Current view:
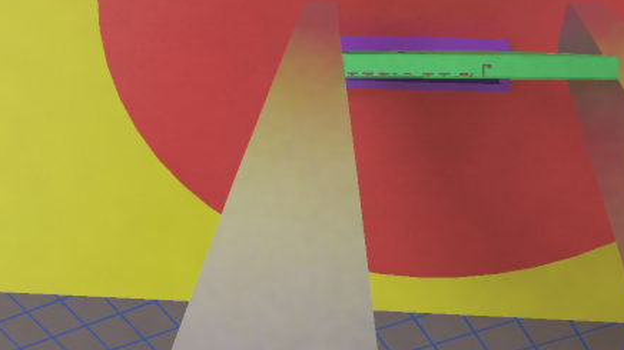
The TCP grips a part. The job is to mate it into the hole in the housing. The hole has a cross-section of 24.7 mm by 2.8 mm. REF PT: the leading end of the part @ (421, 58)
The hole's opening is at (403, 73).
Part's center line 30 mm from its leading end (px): (476, 66)
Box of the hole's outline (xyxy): [306, 62, 502, 84]
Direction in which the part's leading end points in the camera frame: [0.04, 0.06, 1.00]
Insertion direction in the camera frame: [0.09, -0.51, 0.86]
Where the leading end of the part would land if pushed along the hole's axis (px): (420, 53)

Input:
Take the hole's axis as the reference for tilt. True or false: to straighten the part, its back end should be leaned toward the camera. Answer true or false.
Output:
false

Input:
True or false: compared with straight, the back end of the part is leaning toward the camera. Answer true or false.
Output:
true

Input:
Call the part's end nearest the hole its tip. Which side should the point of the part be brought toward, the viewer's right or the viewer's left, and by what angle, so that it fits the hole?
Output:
The viewer's right, 9°

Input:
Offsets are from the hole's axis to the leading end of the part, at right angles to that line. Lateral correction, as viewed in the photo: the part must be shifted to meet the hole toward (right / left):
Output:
Left

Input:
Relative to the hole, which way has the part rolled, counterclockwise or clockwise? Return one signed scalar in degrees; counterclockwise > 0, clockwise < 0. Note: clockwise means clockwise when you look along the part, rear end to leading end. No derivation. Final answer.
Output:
0

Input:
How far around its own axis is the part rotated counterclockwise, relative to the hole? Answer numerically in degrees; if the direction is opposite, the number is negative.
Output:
0

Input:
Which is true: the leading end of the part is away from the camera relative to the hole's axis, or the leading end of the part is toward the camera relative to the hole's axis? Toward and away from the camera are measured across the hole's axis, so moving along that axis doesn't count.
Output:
Toward
